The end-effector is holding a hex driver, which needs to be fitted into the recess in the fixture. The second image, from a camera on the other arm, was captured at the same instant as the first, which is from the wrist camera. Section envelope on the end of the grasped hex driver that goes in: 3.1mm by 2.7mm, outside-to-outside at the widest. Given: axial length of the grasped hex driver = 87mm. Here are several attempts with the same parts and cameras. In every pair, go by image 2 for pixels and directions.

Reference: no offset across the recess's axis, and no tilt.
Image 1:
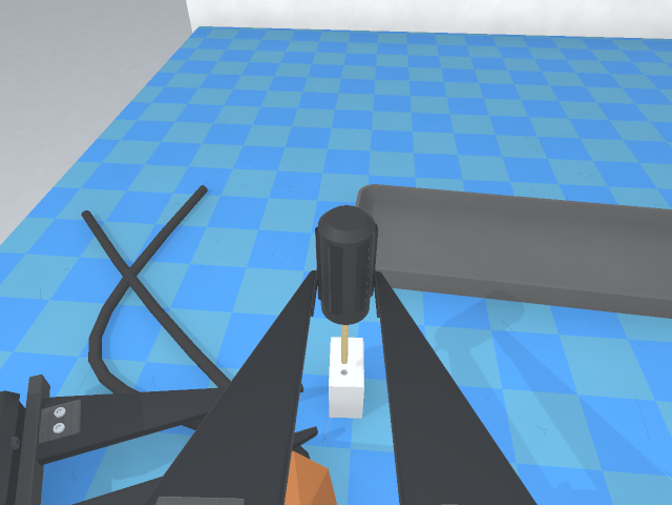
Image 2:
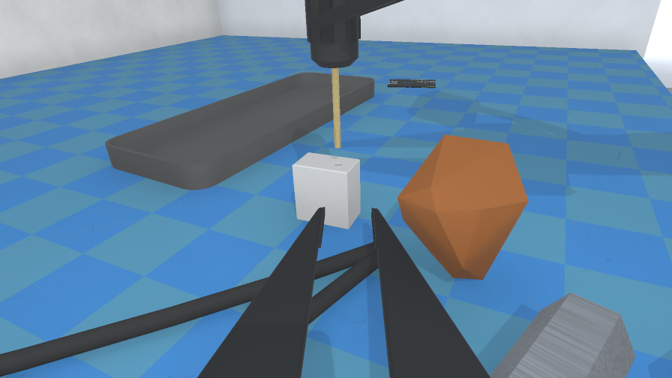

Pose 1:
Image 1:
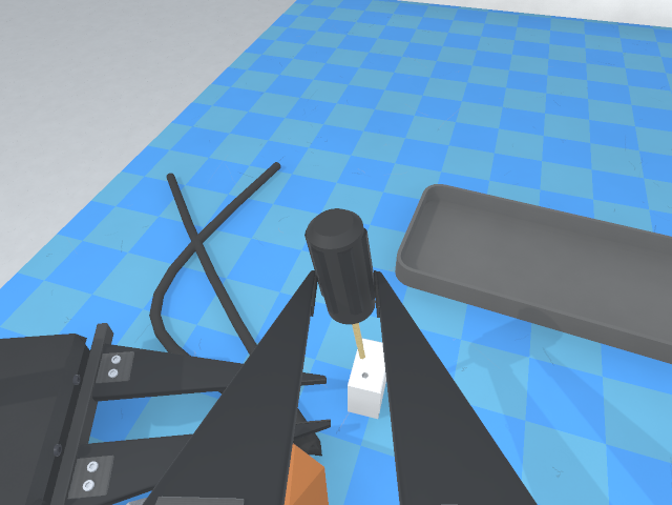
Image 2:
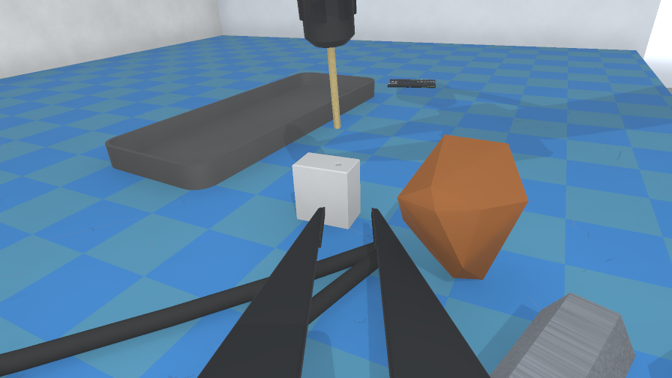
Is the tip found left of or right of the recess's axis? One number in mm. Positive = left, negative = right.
-0.2
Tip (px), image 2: (337, 127)
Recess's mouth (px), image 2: (338, 164)
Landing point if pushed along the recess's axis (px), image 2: (338, 166)

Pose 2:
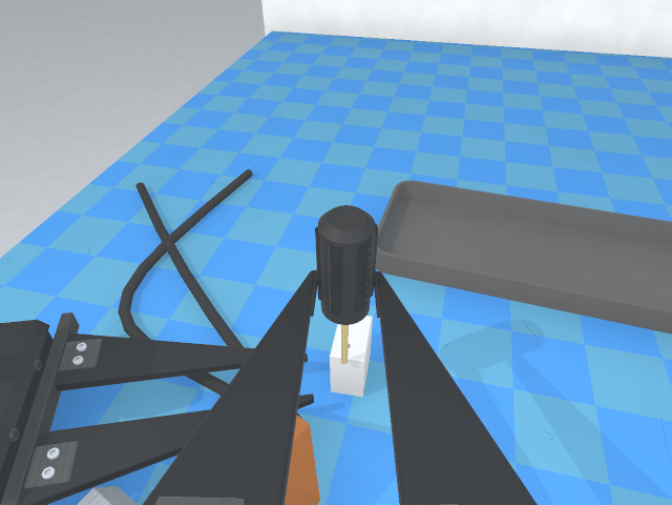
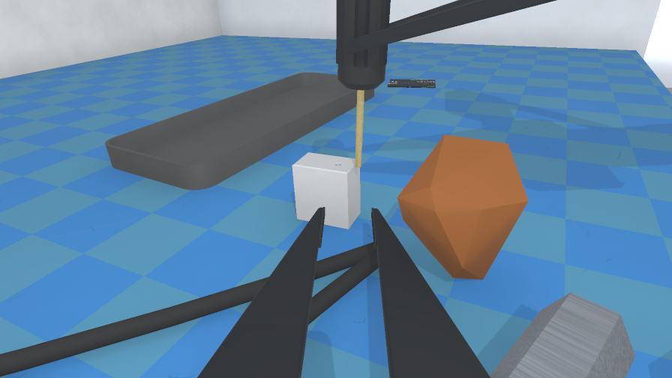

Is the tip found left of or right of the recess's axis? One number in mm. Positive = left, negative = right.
-9.4
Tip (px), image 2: (358, 166)
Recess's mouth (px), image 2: (338, 164)
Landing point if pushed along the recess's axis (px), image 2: (358, 167)

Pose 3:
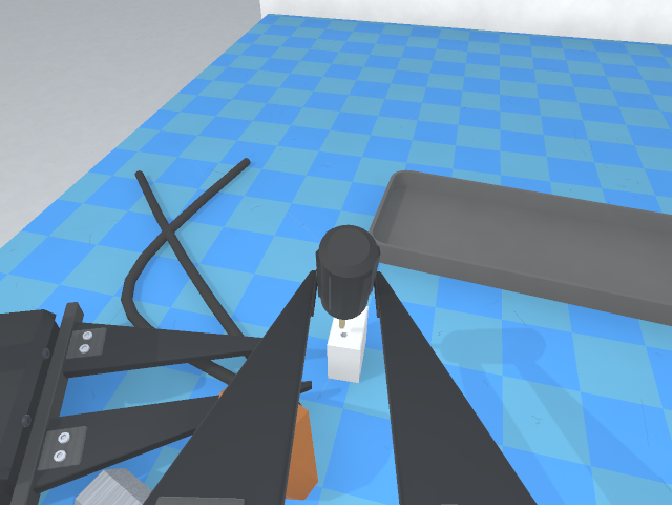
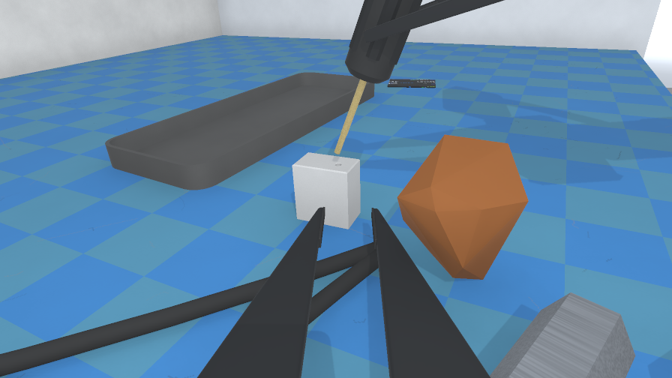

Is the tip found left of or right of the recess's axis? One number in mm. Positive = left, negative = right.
0.5
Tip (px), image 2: (336, 152)
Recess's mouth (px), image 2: (338, 164)
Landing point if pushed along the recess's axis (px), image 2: (337, 165)
